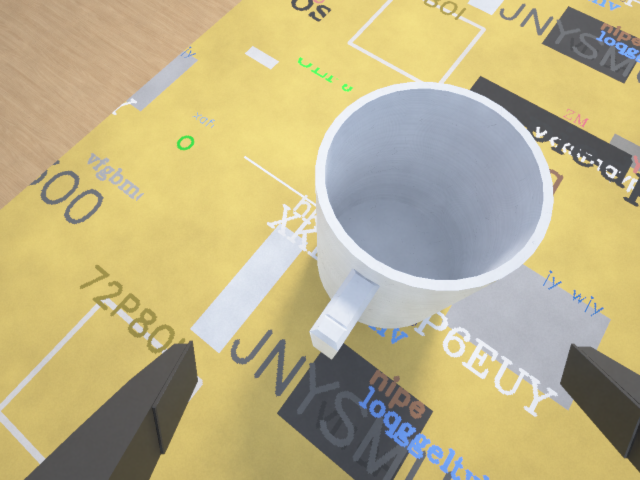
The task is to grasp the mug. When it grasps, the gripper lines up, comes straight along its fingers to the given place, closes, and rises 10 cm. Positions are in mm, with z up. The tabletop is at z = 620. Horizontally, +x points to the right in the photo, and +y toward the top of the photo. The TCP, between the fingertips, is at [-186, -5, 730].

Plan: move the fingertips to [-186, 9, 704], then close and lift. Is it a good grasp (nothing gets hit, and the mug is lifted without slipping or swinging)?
Yes
